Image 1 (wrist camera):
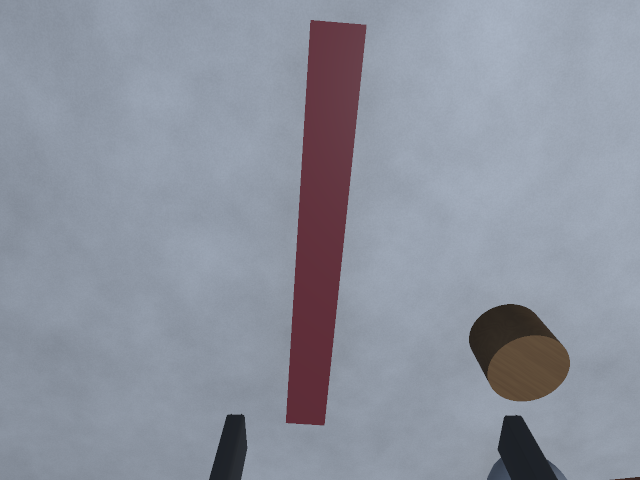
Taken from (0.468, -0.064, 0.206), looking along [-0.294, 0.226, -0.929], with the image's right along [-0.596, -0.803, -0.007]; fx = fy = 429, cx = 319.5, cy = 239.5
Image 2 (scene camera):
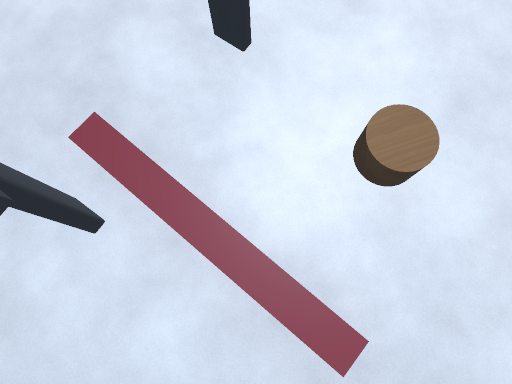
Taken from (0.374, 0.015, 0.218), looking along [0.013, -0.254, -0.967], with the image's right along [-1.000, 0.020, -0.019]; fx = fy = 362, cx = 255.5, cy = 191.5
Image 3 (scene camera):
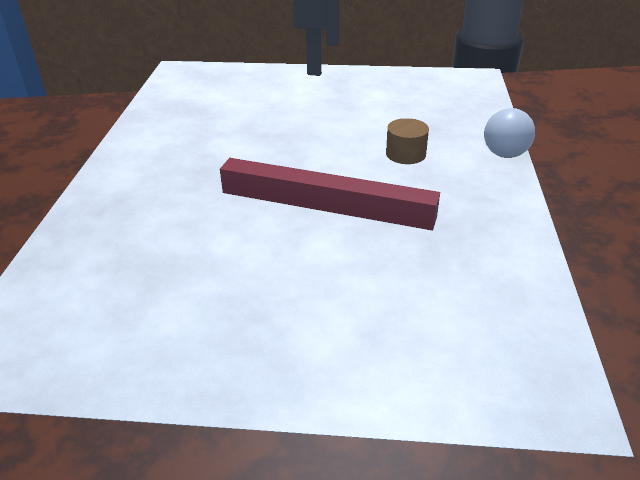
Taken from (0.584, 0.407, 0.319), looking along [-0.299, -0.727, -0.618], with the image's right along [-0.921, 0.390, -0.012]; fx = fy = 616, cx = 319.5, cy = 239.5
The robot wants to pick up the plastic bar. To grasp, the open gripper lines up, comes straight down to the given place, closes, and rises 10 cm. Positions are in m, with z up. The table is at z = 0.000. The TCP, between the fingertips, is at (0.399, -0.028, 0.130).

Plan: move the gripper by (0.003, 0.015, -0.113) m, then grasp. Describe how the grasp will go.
It's held firmly, and lifts cleanly.

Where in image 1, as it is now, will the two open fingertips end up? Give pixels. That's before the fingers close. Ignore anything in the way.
(258, 256) and (379, 256)

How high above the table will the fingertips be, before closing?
0.018 m
